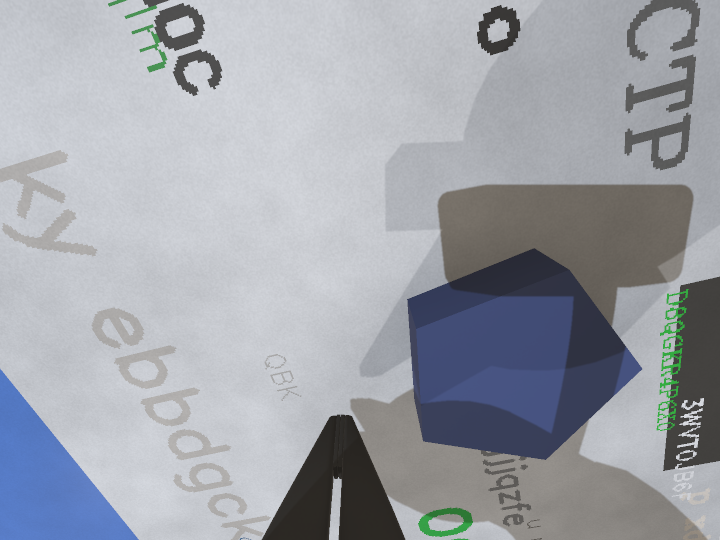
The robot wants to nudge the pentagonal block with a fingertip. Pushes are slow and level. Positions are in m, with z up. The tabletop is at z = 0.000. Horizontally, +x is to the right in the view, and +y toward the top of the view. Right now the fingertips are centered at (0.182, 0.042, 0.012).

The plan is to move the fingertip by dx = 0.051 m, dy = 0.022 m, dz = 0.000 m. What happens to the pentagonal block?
It slides along with almost no turn.

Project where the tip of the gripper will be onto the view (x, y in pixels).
(491, 370)

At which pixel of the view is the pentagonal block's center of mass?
(505, 361)

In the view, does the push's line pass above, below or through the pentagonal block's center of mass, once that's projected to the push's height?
Through it
